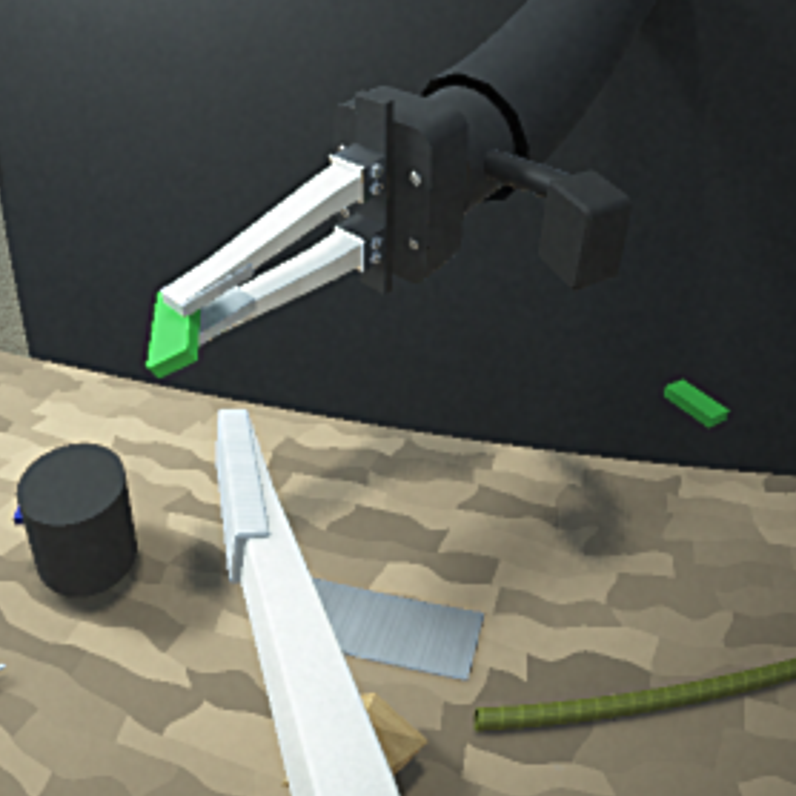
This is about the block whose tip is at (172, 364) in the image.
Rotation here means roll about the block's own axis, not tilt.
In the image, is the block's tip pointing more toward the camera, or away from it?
Toward

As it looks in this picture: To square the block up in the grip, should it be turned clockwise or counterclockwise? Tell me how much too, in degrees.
Clockwise, 27°

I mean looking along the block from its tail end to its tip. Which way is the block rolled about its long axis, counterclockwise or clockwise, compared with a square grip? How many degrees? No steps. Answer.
Clockwise, 27°

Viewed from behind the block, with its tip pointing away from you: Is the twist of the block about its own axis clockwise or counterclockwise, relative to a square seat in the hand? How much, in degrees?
Clockwise, 27°
